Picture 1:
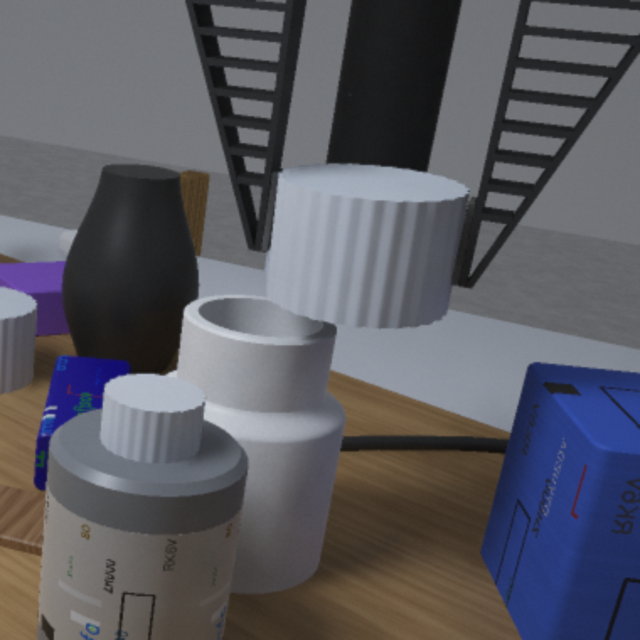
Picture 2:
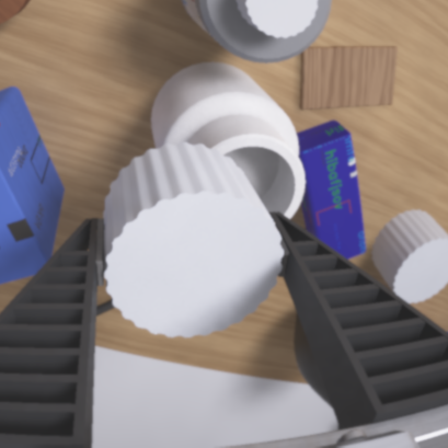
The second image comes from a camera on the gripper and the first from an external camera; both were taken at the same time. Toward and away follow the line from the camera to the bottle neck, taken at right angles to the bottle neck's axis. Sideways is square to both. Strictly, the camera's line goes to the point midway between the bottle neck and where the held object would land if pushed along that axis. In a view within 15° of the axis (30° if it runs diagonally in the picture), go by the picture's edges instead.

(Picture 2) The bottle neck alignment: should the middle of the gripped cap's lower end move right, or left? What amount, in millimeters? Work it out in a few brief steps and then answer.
Leading end at (179, 212), bottle neck at (247, 193)
Gap along the axis ≈ 9.1 mm
Pushed straight on, it lands at (175, 197)
Its miss has a component of 69.0 px left
Scale that way ≈ 3.1 px/mm
Offset = 69.0 / 3.1 = 22.3 mm
Final answer: 22.3 mm right
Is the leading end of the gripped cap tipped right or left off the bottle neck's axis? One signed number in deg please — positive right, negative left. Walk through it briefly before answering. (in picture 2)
Leading end at (179, 212)
30 mm back along its center line: (196, 272)
If it were straight, that would be at (192, 275)
The difference has a component of 4.2 px right
At about 3.99 px/mm, that's 4.2 / 3.99 = 1.1 mm
Its rear end leans asin(1.1 / 30) = 2° that way, so its leading end points left
Final answer: -2
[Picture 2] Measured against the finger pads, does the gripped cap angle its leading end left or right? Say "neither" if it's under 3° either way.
neither
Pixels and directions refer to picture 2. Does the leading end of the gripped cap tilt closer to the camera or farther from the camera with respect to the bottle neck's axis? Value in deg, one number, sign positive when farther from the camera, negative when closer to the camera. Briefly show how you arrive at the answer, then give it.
If it were straight, the gripped cap would be seen about 32° from end-on
It's seen about 31° from end-on
Its rear end leans 32 - 31 = 1° closer to the camera, so its leading end points farther from the camera
Final answer: 1
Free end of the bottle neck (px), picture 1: (260, 316)
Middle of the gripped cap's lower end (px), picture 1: (355, 299)
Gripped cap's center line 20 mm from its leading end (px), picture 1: (366, 222)
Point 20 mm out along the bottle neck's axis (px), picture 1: (271, 242)
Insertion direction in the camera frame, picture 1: [-0.08, 0.92, 0.39]
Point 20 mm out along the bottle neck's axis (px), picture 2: (263, 226)
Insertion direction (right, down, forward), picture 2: [-0.02, -0.47, 0.88]
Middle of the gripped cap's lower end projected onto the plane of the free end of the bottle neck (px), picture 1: (349, 333)
